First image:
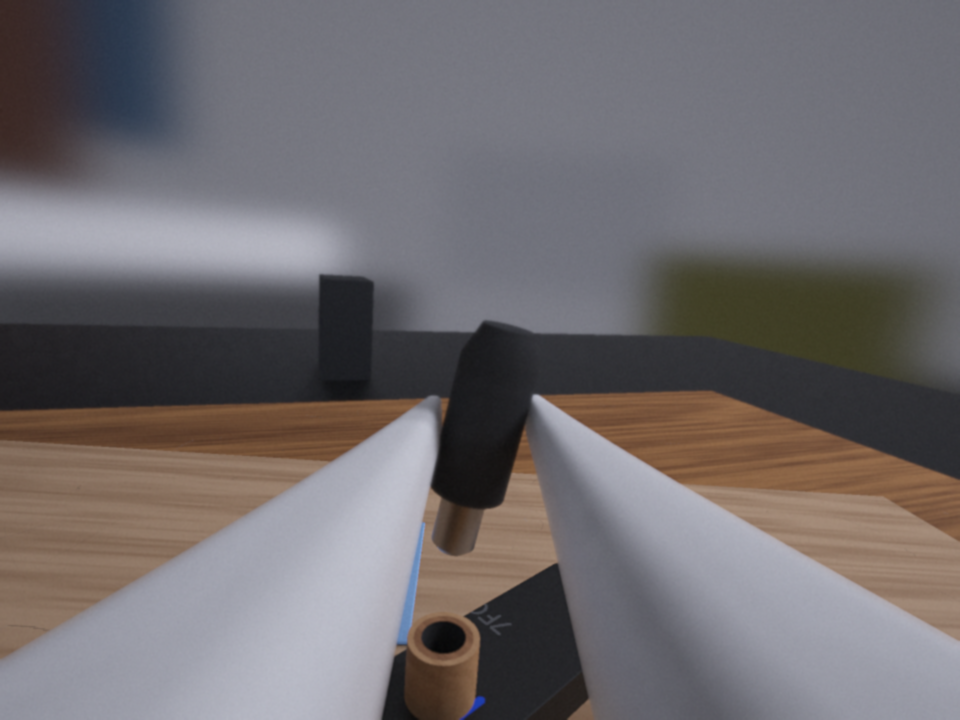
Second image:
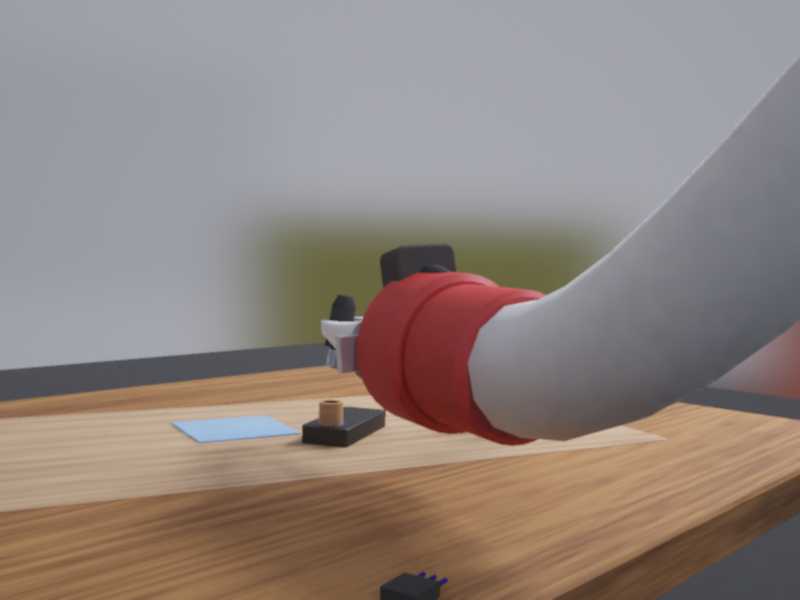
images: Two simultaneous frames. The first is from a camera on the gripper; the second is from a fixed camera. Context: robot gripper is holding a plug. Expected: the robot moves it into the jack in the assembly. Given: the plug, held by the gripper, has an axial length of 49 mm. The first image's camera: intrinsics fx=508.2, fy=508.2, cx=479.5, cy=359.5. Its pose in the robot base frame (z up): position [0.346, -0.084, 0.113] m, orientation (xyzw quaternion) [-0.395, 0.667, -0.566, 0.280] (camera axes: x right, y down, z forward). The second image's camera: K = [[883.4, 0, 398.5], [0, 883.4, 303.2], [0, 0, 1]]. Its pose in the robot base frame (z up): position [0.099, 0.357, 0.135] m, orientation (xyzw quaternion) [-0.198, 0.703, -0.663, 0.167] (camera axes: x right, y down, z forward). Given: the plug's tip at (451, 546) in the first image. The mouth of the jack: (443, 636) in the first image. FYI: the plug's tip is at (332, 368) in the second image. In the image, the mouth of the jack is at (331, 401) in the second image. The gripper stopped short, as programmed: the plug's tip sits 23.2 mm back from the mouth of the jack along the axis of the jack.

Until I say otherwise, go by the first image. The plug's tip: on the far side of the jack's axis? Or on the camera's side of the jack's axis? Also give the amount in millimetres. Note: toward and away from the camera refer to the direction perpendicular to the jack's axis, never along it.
0.6 mm to the camera's side
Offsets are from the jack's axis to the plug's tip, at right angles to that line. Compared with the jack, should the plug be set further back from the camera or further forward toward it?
Further back
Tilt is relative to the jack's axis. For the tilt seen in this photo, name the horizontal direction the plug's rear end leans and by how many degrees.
Right, 10°
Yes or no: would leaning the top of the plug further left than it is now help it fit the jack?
yes
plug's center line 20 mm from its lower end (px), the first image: (473, 462)
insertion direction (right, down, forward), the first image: [-0.07, 0.98, 0.20]
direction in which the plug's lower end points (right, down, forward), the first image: [-0.24, 0.95, 0.20]
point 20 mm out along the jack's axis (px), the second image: (331, 372)
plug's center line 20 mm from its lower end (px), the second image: (338, 338)
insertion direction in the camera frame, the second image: [-0.03, 1.00, 0.07]
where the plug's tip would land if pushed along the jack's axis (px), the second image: (332, 401)
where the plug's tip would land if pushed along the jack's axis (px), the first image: (445, 639)
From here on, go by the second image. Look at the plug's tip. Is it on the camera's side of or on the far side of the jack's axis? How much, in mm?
0.4 mm to the camera's side
